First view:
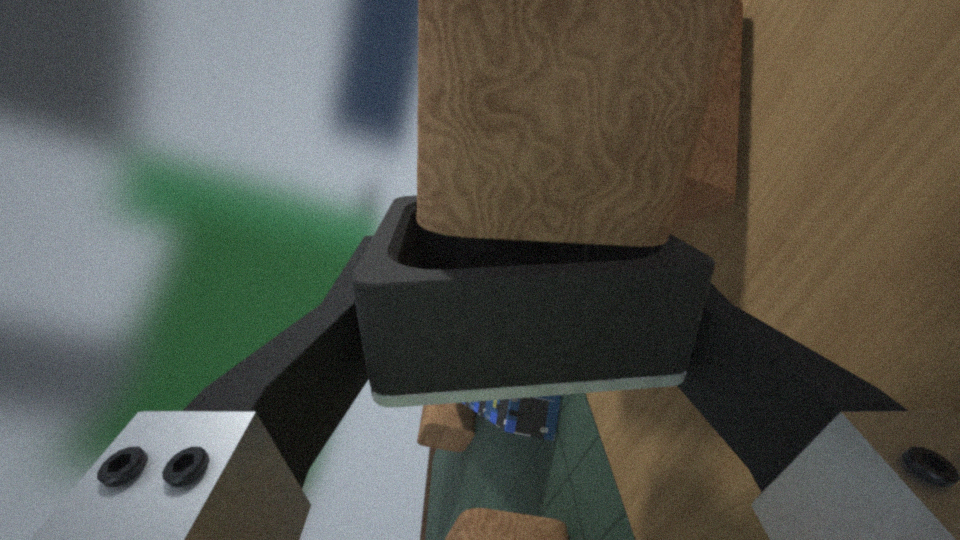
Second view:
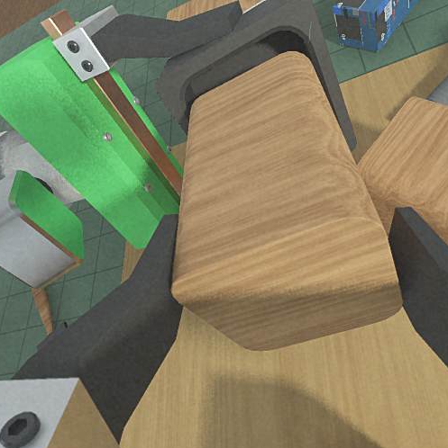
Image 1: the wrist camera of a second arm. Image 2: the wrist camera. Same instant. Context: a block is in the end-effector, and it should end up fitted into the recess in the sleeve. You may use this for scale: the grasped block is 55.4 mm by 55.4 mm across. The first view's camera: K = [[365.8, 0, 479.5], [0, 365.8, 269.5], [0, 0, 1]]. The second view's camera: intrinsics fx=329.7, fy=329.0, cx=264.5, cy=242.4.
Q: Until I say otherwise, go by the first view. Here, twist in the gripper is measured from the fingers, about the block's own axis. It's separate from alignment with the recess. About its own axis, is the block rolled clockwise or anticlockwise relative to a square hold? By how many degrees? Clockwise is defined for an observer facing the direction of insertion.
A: 24.3° anticlockwise

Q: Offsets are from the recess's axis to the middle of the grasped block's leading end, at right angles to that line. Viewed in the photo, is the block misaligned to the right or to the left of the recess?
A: Right

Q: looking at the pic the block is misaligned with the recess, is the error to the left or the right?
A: to the right

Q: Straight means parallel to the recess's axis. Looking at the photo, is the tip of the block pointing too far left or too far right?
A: It's pointing too far left.

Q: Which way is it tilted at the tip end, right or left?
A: left

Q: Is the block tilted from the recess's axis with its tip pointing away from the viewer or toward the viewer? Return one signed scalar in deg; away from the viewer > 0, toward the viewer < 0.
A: -1.0

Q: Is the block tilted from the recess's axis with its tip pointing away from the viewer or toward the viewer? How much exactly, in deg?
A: 1.0° toward

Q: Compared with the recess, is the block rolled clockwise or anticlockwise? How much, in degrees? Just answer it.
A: 1.3° clockwise

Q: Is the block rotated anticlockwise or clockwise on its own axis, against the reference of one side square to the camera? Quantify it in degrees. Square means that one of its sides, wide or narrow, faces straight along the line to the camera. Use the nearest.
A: 12.3° anticlockwise
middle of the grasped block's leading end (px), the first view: [528, 207]
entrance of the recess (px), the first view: [511, 220]
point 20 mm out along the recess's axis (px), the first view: [513, 142]
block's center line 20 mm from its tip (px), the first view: [538, 127]
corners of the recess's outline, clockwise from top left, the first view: [413, 199], [579, 193], [672, 253], [389, 268]
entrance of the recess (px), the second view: [263, 119]
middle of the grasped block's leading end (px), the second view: [267, 130]
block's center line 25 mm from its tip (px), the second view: [273, 164]
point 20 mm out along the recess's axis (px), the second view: [265, 140]
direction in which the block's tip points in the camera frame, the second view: [-0.09, -0.76, 0.64]
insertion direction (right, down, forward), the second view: [-0.05, -0.71, 0.71]
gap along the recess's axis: 3.3 mm
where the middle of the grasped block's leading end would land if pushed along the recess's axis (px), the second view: [267, 127]
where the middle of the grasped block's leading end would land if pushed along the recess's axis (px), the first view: [527, 220]
